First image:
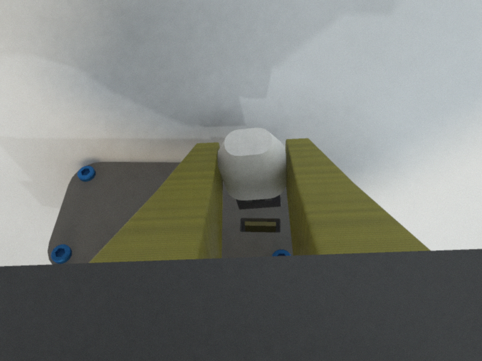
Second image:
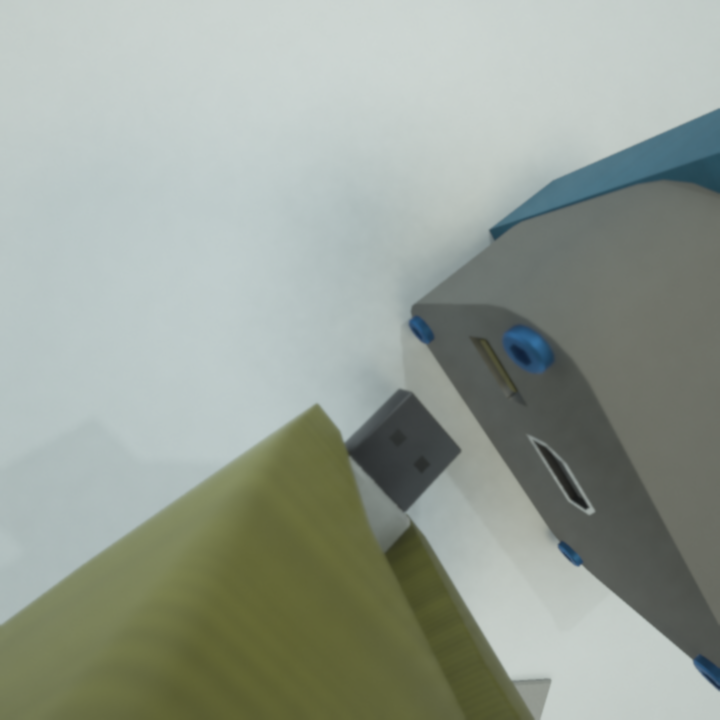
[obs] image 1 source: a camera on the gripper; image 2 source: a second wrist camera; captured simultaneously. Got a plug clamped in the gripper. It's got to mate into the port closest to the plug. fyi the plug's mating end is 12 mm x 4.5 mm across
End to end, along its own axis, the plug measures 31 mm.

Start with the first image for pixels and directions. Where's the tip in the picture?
(259, 201)

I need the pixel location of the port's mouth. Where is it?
(260, 225)

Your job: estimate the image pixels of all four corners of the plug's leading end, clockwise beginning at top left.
(238, 195), (280, 192), (281, 206), (239, 210)

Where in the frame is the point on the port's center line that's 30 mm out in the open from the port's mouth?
(259, 169)

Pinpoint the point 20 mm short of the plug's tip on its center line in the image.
(253, 167)

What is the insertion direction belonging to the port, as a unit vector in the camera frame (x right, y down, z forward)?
[0.05, 0.54, 0.84]

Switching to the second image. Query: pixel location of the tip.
(430, 418)

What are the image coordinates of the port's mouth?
(498, 371)

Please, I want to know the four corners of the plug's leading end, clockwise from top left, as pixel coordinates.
(399, 387), (411, 390), (463, 451), (447, 443)

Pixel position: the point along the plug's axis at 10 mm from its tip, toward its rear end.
(382, 469)

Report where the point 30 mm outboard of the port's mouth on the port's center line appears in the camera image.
(332, 507)

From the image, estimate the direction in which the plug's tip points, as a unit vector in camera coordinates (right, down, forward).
[0.71, -0.68, 0.18]

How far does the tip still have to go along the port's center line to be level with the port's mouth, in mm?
11.6 mm

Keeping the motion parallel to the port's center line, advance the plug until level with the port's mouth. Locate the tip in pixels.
(491, 369)

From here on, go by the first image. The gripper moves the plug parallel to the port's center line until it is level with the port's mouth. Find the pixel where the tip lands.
(260, 220)

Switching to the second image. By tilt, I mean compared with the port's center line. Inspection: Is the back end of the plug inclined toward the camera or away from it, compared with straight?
The back end is inclined 3° toward the camera.

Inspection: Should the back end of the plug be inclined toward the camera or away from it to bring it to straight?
The back end should be inclined 3° away from the camera.

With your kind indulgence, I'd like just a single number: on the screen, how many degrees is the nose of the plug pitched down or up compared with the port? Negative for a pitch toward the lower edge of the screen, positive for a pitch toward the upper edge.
+6°

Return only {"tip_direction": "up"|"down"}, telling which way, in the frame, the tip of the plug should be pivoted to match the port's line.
{"tip_direction": "down"}

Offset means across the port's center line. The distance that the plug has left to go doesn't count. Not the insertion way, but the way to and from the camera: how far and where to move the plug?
1.5 mm closer to the camera

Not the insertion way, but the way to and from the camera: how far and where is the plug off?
1.5 mm too far from the camera

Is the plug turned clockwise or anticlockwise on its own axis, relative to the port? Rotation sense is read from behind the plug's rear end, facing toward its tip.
Anticlockwise

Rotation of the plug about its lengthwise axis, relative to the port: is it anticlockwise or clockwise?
Anticlockwise

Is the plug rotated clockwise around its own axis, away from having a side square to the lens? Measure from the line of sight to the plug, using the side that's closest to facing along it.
Yes

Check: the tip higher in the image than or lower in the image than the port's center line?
Higher

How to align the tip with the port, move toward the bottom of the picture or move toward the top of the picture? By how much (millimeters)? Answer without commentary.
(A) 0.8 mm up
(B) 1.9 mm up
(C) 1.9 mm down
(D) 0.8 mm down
D

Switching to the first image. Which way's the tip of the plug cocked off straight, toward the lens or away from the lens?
Away
